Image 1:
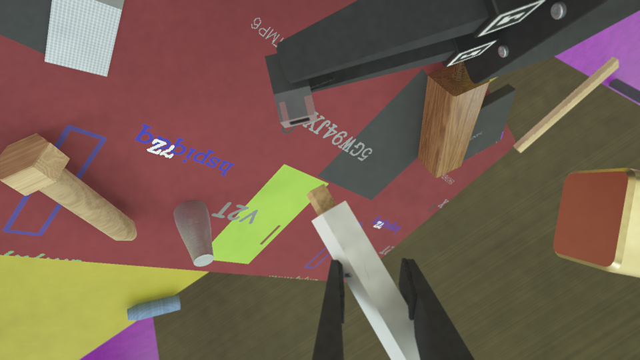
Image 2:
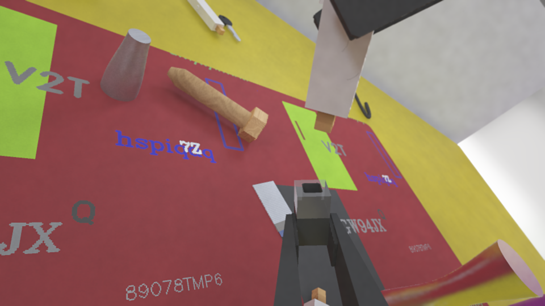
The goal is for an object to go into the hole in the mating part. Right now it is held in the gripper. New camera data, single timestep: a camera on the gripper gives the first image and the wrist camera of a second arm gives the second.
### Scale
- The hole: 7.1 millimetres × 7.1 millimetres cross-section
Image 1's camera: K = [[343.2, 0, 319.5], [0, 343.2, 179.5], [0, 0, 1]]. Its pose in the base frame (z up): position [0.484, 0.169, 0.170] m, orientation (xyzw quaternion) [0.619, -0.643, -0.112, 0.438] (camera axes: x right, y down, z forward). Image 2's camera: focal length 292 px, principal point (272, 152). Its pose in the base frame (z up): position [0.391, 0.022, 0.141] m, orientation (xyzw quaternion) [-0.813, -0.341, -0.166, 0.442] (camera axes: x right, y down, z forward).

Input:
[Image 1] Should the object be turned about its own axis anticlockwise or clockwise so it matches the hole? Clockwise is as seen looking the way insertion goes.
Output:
Anticlockwise
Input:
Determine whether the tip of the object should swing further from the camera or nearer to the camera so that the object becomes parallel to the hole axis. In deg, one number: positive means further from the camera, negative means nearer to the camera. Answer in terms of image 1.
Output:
-6
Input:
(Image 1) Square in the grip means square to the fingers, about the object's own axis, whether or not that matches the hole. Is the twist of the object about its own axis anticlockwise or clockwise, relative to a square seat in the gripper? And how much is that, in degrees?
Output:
19 degrees clockwise
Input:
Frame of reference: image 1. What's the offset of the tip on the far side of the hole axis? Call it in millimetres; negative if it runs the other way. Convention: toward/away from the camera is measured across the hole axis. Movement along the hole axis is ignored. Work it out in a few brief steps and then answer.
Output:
Image 1: tip at (314, 189), hole at (299, 121)
Image 2: tip at (323, 127), hole at (311, 187)
Let g be the gap along the axis, d the offset away from image 1's camera, and s the offset to the right in image 1
s ≈ -0.3 mm
In image 1 it looks 24.6 mm out along the axis: 0.98 g + 0.18 d = 24.6
In image 2 it looks 3.3 mm across the axis (right is positive): -0.99 d + 0.11 s = 3.3
Solving: g = 25.7 mm, d = -3.4 mm
Answer: -3.4
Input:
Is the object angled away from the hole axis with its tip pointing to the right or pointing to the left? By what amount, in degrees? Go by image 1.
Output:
17 degrees left
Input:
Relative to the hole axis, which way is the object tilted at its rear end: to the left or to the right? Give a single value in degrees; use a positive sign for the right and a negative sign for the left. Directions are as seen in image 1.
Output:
17
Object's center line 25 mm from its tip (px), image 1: (350, 250)
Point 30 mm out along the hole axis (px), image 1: (318, 200)
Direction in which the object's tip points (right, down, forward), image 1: [-0.50, -0.86, 0.10]
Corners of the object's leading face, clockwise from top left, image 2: (317, 120), (333, 124), (330, 134), (313, 129)
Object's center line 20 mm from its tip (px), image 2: (335, 76)
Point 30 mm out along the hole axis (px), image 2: (315, 116)
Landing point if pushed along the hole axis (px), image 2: (320, 187)
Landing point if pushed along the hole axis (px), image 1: (298, 119)
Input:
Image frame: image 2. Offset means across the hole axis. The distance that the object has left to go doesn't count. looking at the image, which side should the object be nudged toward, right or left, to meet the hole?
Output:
left
